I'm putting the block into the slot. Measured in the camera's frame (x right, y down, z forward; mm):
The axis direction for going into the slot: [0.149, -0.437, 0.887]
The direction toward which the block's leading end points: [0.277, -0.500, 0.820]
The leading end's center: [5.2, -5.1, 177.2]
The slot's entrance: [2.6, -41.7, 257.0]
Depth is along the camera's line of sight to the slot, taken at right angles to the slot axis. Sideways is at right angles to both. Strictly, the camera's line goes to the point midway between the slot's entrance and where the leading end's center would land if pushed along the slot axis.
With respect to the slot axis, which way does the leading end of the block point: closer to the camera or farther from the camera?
closer

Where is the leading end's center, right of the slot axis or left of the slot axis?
right

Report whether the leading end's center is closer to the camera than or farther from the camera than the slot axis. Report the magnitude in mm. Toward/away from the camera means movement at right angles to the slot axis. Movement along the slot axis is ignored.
closer, 7.6 mm

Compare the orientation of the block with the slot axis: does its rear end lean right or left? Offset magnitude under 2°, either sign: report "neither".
left
